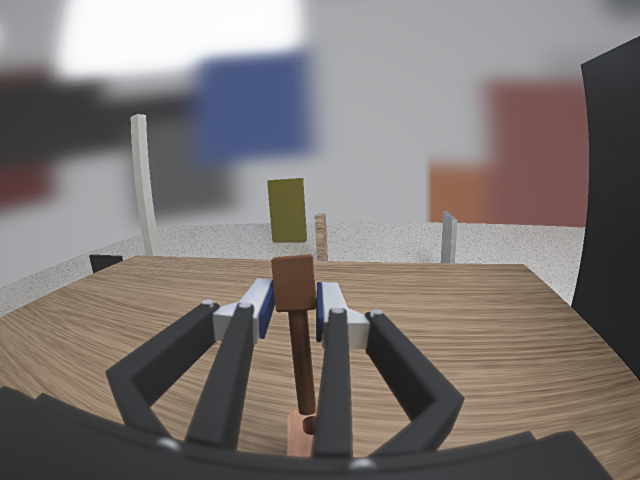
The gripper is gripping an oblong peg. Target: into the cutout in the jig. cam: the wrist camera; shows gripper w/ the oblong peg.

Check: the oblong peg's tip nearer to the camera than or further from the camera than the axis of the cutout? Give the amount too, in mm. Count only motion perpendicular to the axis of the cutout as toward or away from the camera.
Nearer, 0.9 mm

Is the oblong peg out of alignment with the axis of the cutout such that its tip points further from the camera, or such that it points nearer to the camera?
Nearer

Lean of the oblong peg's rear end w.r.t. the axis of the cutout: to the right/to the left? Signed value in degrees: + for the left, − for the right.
0

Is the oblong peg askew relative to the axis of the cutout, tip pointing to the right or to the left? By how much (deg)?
0 deg

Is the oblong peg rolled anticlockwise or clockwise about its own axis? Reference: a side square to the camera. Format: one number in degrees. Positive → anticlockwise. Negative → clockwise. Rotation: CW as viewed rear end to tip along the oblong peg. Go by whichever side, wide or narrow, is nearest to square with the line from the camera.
-5

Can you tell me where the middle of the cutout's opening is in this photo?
[312, 425]

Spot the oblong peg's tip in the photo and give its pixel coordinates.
[307, 409]

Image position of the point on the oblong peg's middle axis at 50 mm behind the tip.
[299, 324]

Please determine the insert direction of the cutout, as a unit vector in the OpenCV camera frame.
[0.06, 0.96, 0.26]

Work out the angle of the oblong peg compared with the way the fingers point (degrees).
103 deg

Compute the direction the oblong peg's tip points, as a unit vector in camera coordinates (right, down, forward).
[0.08, 1.00, 0.01]

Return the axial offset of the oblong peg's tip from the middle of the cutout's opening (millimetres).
15.4 mm

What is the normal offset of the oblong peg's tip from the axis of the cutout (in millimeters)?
1.9 mm
